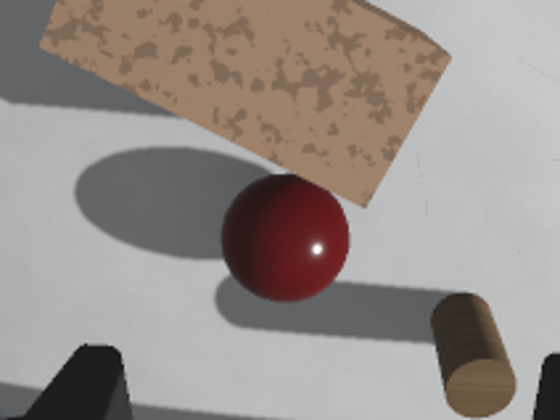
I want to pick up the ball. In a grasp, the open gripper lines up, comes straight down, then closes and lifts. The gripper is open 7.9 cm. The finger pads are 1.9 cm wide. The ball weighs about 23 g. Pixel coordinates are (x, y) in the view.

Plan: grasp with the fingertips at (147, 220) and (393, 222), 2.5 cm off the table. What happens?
It's held firmly, and lifts cleanly.
